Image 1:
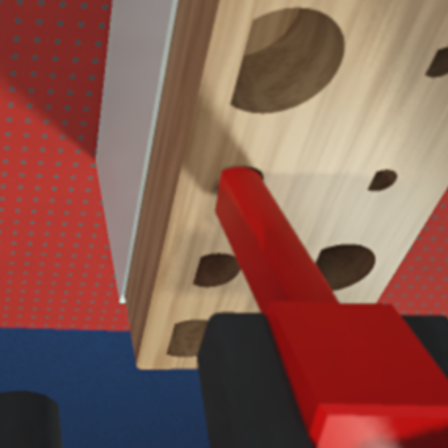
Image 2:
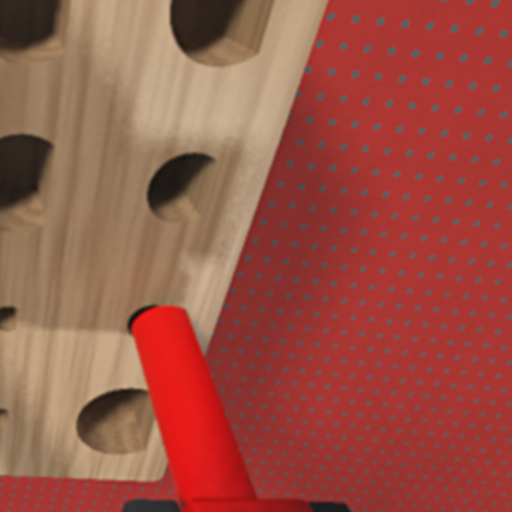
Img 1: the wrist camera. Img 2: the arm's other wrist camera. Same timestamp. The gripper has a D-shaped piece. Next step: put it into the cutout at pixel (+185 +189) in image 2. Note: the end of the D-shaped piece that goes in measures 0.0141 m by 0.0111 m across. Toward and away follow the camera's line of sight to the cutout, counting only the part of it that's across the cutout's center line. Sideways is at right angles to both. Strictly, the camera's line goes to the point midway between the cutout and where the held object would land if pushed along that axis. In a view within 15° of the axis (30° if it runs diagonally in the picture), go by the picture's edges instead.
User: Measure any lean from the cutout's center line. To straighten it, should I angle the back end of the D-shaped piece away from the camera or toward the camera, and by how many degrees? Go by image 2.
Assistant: Toward the camera, 11 degrees
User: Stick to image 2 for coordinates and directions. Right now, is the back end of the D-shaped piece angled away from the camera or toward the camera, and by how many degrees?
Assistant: Away from the camera, 11 degrees
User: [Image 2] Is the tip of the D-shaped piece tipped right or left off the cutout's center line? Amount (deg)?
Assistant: Right, 5 degrees
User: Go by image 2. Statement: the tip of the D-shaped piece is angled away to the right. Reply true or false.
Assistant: true
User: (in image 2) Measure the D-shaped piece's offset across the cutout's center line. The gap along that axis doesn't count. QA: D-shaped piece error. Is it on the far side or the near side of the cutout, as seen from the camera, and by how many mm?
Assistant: Far side, 28.3 mm
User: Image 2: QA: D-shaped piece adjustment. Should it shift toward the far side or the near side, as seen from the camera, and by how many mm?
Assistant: Near side, 28.3 mm
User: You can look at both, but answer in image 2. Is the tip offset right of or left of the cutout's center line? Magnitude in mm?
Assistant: Left, 17.6 mm
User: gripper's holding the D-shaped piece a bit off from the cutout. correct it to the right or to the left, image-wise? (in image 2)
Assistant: to the right
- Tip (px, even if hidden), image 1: (233,190)
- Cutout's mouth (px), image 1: (213,270)
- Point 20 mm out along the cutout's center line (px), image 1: (234,335)
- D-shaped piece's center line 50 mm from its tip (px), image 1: (321,354)
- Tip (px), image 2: (161,323)
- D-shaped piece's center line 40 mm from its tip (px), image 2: (213,481)
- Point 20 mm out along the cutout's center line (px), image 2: (218,234)
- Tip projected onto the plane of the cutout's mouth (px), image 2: (159,319)
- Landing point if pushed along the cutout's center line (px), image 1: (231,185)
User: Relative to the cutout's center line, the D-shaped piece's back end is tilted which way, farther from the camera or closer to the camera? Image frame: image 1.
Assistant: Closer
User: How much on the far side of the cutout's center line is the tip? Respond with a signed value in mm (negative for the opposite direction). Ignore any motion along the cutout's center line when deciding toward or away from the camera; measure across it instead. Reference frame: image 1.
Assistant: -31.1
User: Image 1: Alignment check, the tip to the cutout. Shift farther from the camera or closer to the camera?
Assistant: Farther
